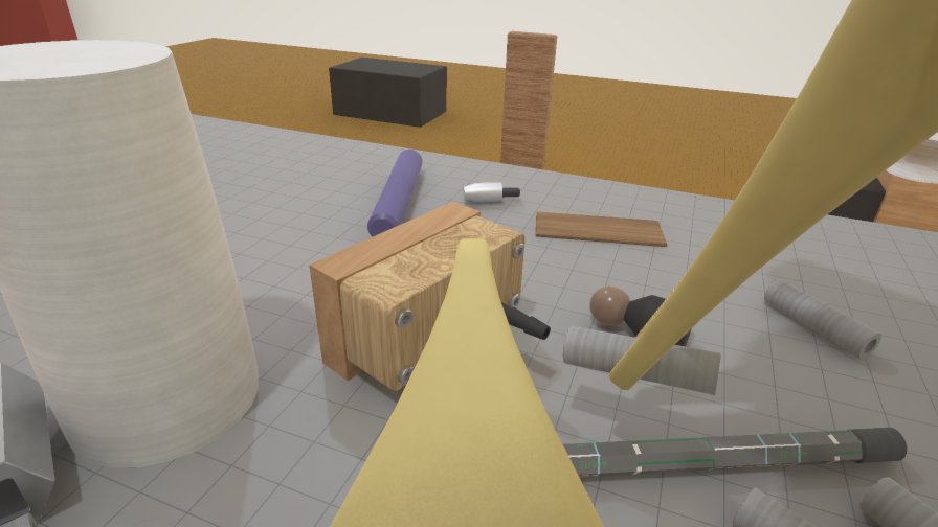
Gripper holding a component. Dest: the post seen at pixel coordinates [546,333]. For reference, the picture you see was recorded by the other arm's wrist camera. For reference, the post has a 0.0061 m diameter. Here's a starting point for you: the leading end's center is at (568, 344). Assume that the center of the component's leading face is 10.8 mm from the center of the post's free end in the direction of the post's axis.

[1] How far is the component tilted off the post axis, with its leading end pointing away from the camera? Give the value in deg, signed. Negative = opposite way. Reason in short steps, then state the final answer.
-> If it were straight, the component would be seen about 69° from end-on
It's seen about 77° from end-on
Its tail end leans 77 - 69 = 8° away from the camera, so its leading end points toward the camera
Answer: -8
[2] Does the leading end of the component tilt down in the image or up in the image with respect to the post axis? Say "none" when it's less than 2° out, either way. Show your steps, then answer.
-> Leading end at (568, 344)
30 mm back along its center line: (672, 365)
If it were straight, that would be at (662, 391)
The difference has a component of 28.4 px up in the image
At about 3.62 px/mm, that's 28.4 / 3.62 = 7.8 mm
Its tail end leans asin(7.8 / 30) = 15° that way, so its leading end points down in the image
Answer: down
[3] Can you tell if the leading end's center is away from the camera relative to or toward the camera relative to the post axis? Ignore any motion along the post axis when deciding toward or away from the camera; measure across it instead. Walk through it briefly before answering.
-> Leading end at (568, 344), post at (546, 333)
Gap along the axis ≈ 10.8 mm
Pushed straight on, it lands at (538, 329)
Its miss has a component of 8.7 px toward the camera
Scale that way ≈ 1.31 px/mm
Offset = 8.7 / 1.31 = 6.6 mm
Answer: toward
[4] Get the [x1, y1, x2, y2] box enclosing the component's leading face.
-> [562, 325, 573, 363]
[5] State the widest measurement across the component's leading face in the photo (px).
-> 38 px
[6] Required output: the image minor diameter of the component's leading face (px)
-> 9 px
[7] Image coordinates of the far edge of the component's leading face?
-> (571, 347)
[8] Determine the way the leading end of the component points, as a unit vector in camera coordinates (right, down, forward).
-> [-0.91, -0.14, 0.40]
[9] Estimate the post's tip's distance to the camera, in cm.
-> 18.5 cm
